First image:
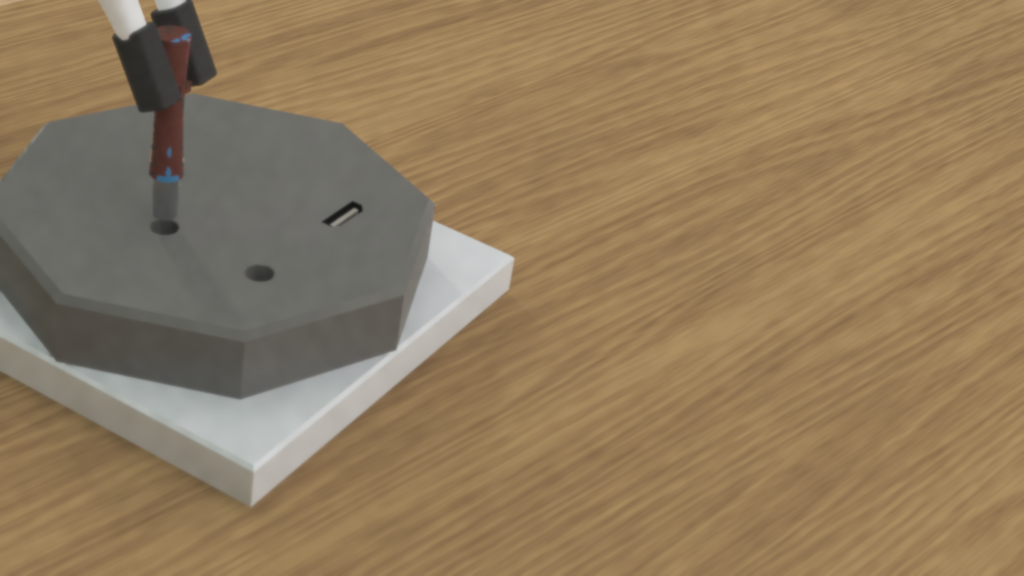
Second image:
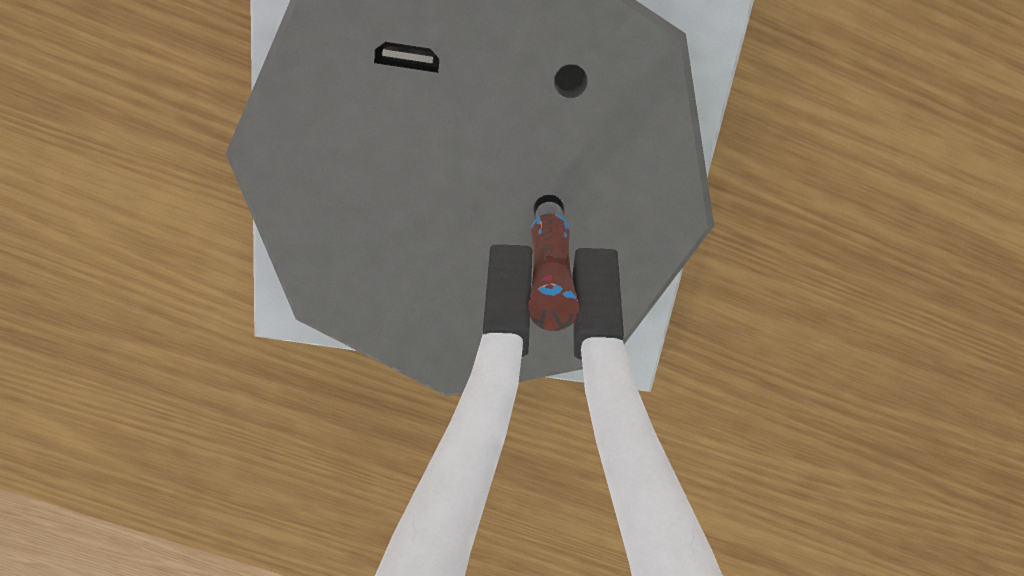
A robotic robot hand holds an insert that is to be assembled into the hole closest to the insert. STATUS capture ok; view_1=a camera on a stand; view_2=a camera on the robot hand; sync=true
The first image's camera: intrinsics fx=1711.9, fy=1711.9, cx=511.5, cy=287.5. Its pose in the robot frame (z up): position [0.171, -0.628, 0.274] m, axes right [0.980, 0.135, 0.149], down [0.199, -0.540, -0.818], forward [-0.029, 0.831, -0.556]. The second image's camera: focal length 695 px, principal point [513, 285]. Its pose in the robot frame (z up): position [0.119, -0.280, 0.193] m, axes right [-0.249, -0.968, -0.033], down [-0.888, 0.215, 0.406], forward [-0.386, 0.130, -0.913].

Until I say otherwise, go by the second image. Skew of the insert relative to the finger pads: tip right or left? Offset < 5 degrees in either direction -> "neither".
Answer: neither
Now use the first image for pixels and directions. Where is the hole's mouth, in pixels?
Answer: [164, 226]
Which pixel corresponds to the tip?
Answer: [164, 213]
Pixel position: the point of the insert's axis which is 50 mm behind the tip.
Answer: [172, 35]
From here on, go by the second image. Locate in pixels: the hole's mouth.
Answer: [549, 209]
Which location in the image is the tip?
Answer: [549, 214]
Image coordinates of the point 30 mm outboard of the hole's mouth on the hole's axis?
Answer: [551, 255]
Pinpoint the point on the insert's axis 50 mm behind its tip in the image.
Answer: [553, 307]
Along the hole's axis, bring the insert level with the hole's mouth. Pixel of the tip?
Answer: [549, 209]
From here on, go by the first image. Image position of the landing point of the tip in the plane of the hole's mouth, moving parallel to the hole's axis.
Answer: [164, 226]
